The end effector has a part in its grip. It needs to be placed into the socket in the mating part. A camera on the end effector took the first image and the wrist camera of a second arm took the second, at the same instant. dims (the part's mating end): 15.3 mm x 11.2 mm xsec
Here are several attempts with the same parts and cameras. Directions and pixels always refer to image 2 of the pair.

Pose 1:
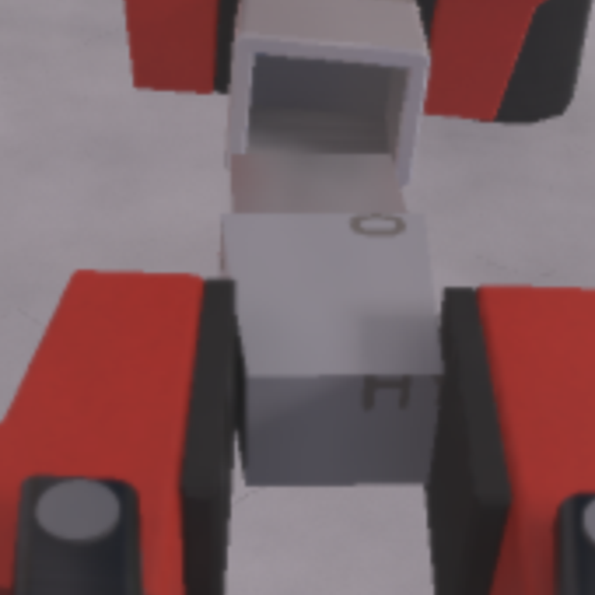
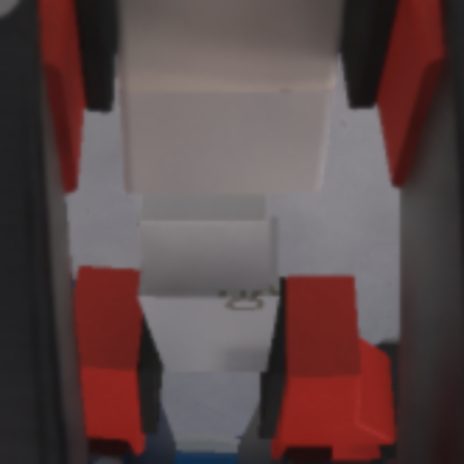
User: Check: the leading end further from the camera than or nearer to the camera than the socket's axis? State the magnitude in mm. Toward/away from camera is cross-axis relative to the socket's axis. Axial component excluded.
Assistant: Further, 3.9 mm
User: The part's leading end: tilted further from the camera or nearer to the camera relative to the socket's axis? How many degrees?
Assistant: 0 deg
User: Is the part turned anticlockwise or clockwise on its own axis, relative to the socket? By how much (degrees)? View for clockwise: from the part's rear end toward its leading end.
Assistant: Anticlockwise, 3 deg
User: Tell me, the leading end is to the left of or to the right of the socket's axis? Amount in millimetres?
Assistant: Left, 1.7 mm
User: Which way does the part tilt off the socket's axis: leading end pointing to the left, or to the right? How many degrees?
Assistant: Left, 4 deg
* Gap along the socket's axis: 12.2 mm

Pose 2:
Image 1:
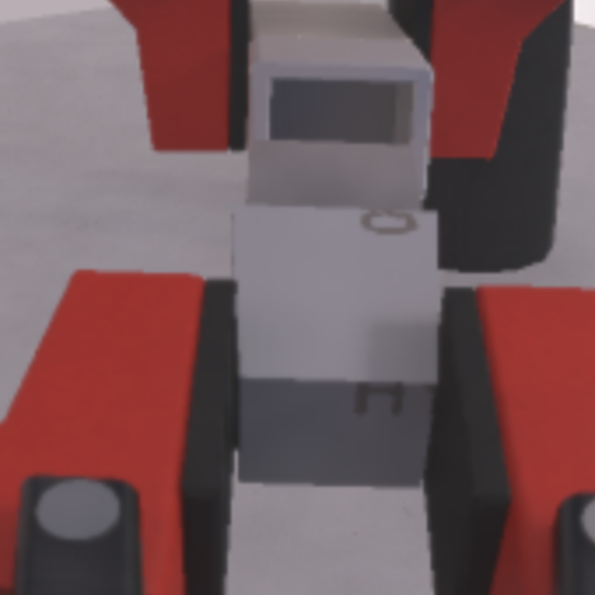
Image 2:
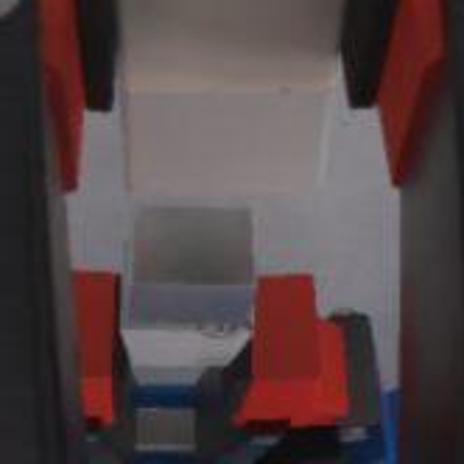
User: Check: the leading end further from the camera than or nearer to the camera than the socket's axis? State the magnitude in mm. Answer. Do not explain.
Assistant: Further, 0.6 mm
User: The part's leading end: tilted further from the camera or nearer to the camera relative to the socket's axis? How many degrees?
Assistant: Nearer, 14 deg
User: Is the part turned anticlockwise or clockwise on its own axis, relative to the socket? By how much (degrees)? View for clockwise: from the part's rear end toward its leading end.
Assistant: 0 deg
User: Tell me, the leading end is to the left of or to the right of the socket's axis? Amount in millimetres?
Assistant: Left, 2.8 mm
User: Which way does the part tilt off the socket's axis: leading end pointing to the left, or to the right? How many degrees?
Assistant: Right, 3 deg
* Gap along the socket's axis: 19.5 mm

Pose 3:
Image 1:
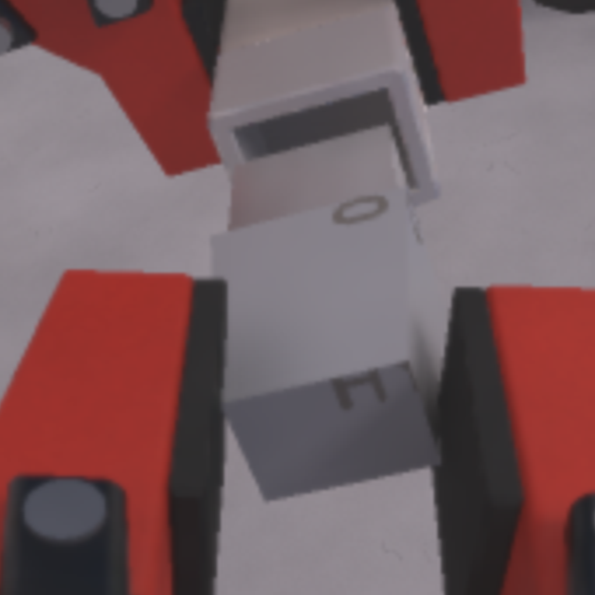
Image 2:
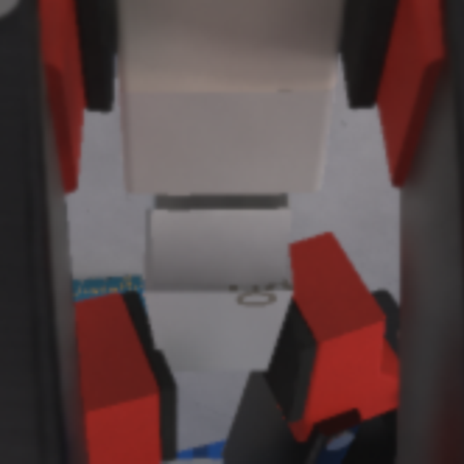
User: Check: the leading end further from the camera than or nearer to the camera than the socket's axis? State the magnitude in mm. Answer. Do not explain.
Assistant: Further, 0.2 mm
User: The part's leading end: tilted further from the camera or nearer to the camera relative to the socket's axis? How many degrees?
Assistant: 0 deg
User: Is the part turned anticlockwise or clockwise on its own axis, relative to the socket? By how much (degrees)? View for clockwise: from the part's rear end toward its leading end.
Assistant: 0 deg
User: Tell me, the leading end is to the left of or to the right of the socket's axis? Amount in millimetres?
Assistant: Right, 0.1 mm
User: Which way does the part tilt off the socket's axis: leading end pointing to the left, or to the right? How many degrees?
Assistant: 0 deg
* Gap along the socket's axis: 5.6 mm
